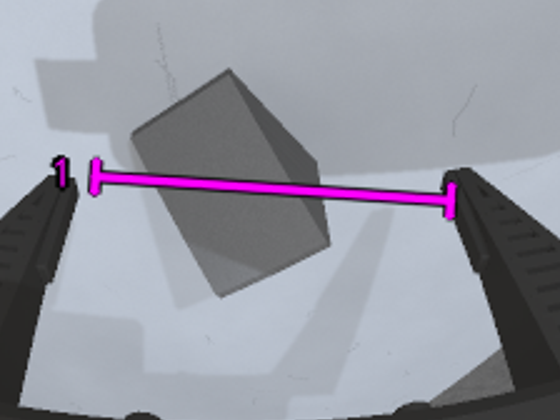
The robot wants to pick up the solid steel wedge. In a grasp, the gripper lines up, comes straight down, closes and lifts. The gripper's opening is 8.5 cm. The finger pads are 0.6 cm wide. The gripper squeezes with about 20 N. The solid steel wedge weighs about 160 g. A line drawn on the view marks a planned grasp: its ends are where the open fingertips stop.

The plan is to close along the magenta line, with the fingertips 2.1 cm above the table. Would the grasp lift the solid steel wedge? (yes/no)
no
